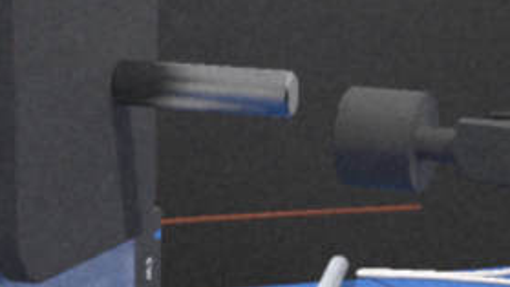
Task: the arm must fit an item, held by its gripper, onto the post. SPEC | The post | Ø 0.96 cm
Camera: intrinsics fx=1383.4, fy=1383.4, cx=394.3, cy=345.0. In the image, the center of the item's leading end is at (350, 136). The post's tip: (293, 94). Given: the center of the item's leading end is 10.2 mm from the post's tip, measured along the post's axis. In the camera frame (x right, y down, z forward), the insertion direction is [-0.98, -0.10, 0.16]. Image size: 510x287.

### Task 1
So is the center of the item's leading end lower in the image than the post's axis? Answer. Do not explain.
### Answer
Yes
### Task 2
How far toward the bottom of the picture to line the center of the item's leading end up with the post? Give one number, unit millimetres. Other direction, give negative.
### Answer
-8
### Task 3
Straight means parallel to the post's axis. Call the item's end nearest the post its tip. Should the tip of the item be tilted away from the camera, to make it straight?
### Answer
No
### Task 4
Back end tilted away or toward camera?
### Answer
toward
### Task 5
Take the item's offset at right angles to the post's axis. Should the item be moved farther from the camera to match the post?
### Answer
No
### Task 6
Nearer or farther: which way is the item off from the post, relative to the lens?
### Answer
Farther
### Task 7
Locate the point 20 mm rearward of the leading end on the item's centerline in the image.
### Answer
(438, 143)
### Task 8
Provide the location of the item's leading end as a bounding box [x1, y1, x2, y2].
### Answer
[332, 86, 366, 184]
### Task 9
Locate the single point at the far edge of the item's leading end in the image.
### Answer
(366, 136)
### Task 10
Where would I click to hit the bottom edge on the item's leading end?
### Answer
(346, 184)
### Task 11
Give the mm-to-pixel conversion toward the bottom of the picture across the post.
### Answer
4.8
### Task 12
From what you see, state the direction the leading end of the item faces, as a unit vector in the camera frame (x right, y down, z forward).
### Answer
[-0.95, -0.13, 0.29]
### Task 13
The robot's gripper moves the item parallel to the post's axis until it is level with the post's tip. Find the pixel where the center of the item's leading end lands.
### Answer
(304, 132)
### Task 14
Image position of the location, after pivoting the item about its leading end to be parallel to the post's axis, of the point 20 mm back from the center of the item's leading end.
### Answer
(440, 142)
